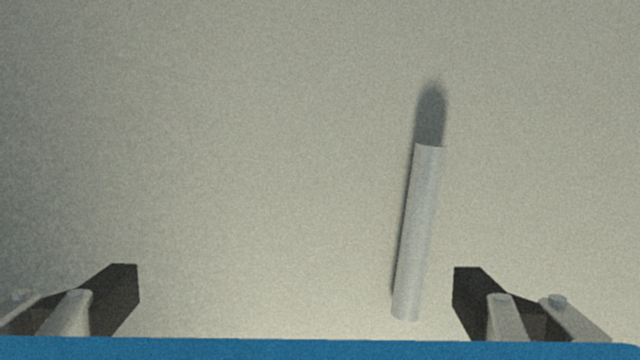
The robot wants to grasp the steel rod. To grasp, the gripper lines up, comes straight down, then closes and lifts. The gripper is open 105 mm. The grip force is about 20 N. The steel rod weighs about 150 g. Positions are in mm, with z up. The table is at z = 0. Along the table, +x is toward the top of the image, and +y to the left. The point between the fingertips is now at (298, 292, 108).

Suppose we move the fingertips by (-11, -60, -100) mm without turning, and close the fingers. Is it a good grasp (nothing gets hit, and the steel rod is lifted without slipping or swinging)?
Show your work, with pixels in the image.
Open fingertips: (321, 226) and (519, 228)
Their height above the table: 8 mm
Way in: clear.
The fingers overlap it by 8 mm from their tips.
Width at the pads: 17 mm
Once gripped, the pads press on it head-on.
Weight: about 150 g
Center of mass: (417, 232), 3 mm horizontally from the middle of where it's gripped
The pads can hold that.
Answer: Yes
